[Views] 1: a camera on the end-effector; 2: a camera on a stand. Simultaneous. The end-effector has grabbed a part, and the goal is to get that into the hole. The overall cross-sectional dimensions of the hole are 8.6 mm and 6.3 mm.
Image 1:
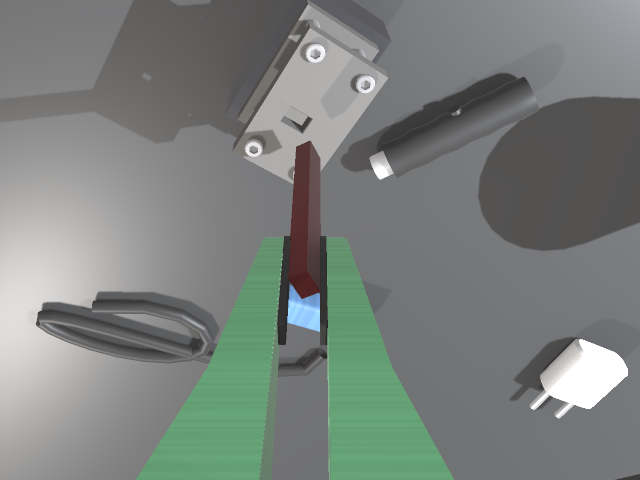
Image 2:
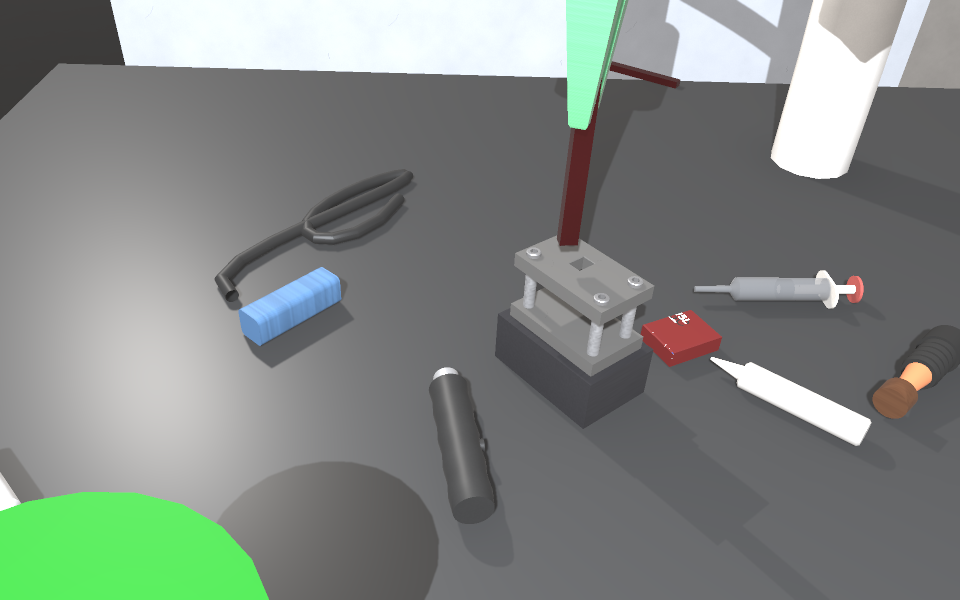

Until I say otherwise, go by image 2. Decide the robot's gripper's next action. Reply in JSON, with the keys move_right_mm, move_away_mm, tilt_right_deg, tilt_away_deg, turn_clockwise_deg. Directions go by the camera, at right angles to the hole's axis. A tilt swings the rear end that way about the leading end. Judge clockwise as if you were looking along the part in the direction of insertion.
{"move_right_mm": 7.1, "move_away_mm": 2.8, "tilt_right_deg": 0, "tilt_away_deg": -2, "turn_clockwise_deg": -31}
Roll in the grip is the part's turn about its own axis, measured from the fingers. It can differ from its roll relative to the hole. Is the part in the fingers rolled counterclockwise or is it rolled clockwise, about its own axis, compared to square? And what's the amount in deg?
counterclockwise, 26 degrees
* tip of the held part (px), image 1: (308, 152)
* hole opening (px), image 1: (296, 120)
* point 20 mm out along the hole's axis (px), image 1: (296, 147)
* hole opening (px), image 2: (581, 263)
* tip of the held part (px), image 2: (567, 242)
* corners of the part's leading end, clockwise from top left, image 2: (556, 239), (574, 238), (577, 245), (559, 246)
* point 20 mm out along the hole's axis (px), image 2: (587, 221)
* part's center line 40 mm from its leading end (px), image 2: (579, 150)
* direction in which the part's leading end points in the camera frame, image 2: [-0.05, 0.81, 0.58]
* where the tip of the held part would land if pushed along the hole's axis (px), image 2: (564, 264)
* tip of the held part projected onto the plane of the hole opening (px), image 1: (307, 137)
